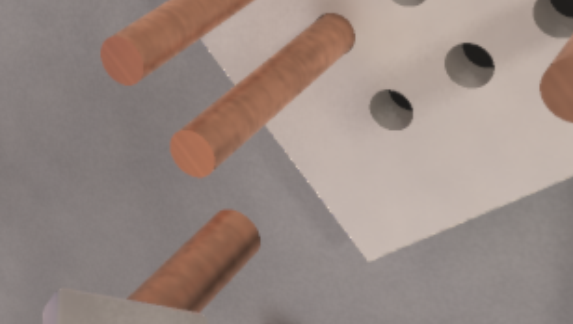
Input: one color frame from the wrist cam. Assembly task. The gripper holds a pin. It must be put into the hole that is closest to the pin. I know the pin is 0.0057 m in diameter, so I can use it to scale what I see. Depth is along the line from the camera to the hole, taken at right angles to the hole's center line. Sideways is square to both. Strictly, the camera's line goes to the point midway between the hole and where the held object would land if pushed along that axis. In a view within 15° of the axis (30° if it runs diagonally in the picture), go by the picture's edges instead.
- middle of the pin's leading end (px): (235,233)
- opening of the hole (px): (391,110)
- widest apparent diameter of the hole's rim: 46 px
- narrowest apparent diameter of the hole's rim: 38 px
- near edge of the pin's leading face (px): (249,219)
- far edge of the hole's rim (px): (377,123)
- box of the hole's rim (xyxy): [369, 89, 413, 130]
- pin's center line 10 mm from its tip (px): (182,287)
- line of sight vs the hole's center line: 35°
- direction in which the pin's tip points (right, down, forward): [0.60, -0.46, 0.65]
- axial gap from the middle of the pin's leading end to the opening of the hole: 38 mm
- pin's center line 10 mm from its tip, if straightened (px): (182,287)
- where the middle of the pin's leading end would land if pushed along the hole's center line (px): (388,80)
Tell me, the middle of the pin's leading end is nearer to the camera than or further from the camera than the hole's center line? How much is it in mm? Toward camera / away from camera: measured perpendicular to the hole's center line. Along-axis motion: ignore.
3 mm nearer
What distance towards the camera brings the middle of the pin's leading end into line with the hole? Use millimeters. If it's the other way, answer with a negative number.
-3
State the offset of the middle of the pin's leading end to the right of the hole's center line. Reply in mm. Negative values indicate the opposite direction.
-3
